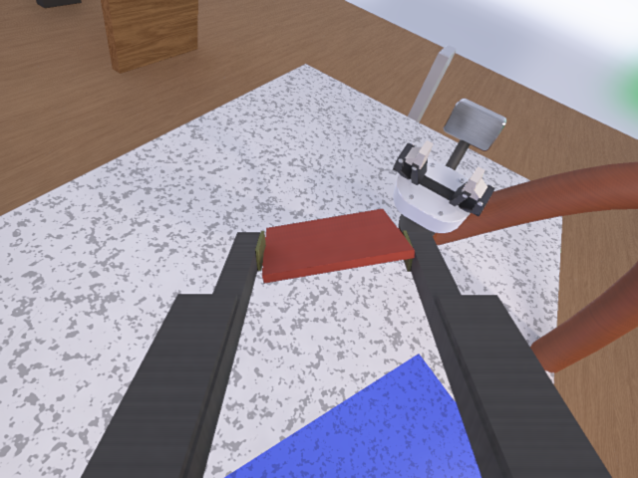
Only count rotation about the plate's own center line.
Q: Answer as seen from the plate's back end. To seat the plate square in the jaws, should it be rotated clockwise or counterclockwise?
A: clockwise
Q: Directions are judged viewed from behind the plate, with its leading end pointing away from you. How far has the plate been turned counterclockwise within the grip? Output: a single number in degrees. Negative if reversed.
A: 8
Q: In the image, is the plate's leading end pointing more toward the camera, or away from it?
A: away
